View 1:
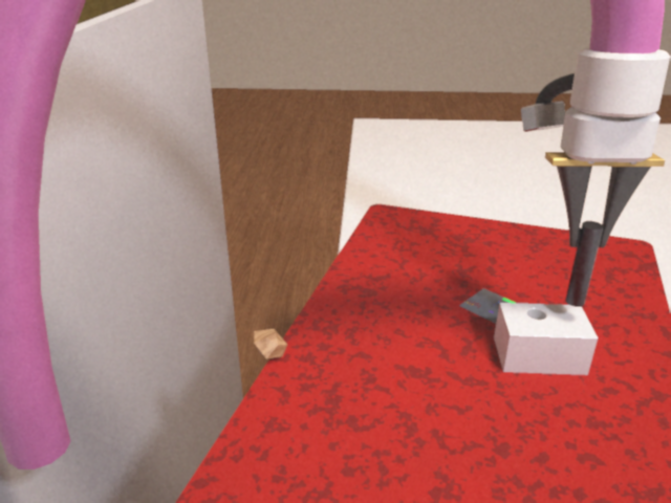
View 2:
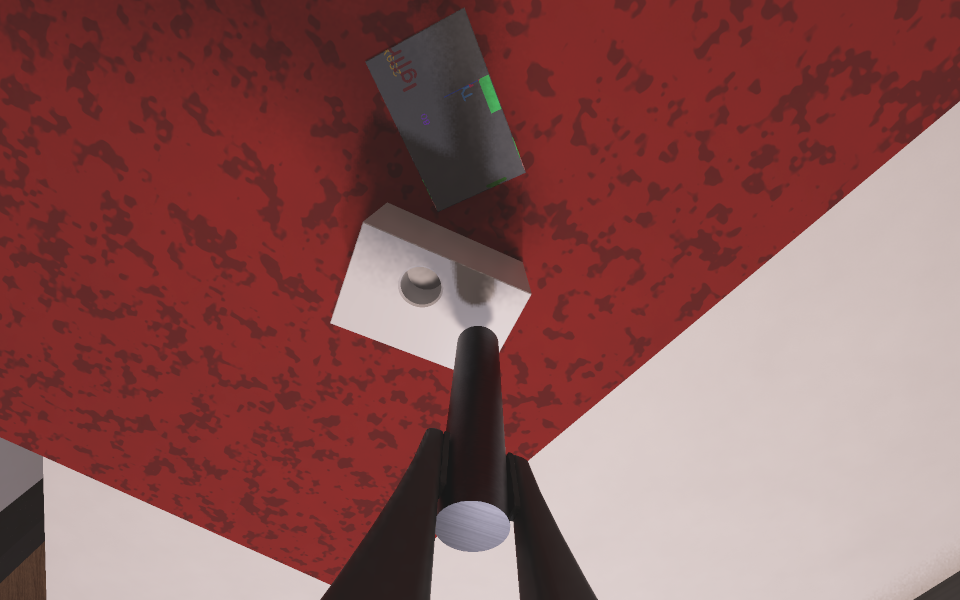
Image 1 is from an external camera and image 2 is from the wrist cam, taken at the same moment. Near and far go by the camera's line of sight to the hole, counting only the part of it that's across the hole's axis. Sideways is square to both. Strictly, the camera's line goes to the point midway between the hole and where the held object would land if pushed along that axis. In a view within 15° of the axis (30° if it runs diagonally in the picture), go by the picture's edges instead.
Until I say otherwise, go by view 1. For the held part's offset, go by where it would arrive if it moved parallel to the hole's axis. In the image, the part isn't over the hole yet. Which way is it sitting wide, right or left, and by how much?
Right, 31 mm

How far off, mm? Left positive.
-31 mm

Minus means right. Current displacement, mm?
-31 mm
